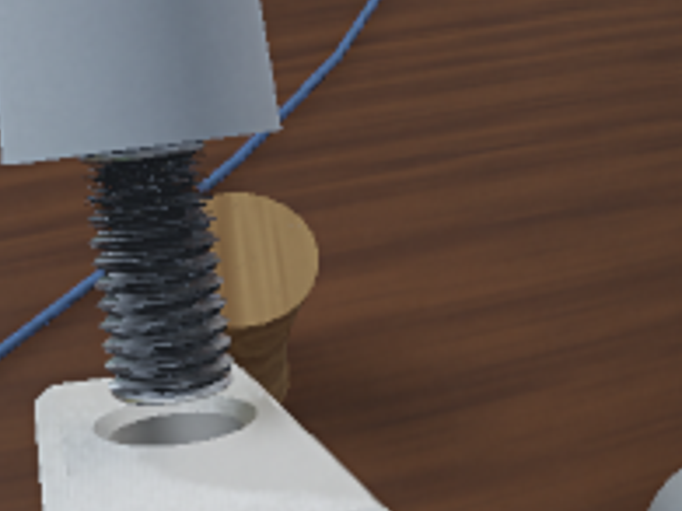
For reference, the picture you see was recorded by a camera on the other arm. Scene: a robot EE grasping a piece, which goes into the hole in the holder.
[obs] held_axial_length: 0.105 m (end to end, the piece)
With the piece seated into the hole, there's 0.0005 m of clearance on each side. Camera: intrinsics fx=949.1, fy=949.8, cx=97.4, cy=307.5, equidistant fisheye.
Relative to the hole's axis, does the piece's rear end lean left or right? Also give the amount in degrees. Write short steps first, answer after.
Tip at (172, 388)
20 mm back along its center line: (139, 129)
If it were straight, that would be at (144, 128)
The difference has a component of 4.7 px left
At about 13.4 px/mm, that's 4.7 / 13.4 = 0.4 mm
Its rear end leans asin(0.4 / 20) = 1° that way, so its tip points right
So: left, 1°
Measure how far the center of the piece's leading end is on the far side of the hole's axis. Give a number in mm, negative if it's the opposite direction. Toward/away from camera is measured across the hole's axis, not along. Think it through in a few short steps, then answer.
Tip at (172, 388), hole at (175, 418)
Gap along the axis ≈ 3.2 mm
Pushed straight in, it lands at (176, 427)
Its miss has a component of 8.9 px closer to the camera
Scale that way ≈ 3.74 px/mm
Offset = 8.9 / 3.74 = 2.4 mm
So: -2.4
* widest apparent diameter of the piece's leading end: 123 px
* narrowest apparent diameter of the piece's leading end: 32 px
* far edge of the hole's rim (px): (173, 400)
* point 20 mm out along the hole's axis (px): (148, 170)
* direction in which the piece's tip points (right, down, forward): [0.13, 0.98, 0.17]
